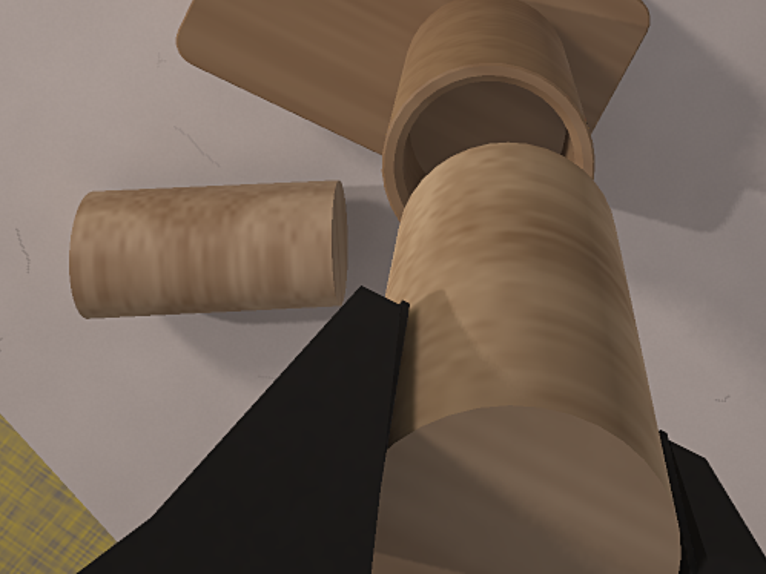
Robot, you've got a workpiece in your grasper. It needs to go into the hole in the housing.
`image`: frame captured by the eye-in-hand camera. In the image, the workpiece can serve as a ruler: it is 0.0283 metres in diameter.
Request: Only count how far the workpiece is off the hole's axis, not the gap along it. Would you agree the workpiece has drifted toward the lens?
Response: Yes
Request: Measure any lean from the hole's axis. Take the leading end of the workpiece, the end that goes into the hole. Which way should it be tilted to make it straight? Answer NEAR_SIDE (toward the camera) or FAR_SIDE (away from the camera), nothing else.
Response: FAR_SIDE
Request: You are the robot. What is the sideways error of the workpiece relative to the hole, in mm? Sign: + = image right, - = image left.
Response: +2 mm
